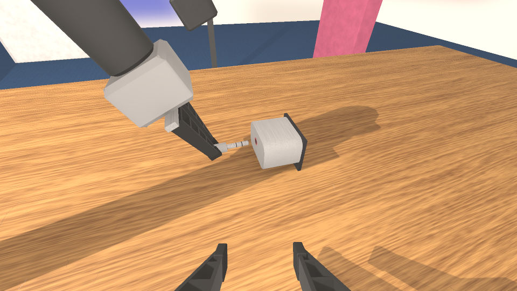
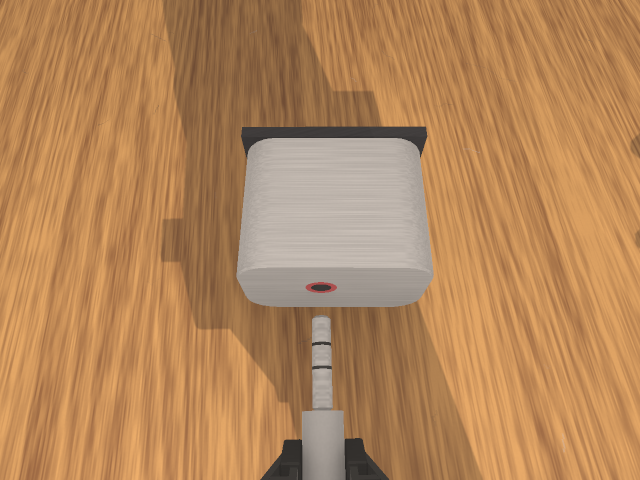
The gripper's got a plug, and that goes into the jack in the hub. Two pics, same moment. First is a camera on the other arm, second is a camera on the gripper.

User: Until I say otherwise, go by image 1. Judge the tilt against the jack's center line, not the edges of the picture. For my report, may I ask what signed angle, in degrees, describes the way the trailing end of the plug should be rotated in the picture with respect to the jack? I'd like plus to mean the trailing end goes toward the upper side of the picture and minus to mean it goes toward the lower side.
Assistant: +2°

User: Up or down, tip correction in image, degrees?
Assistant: Down 2°
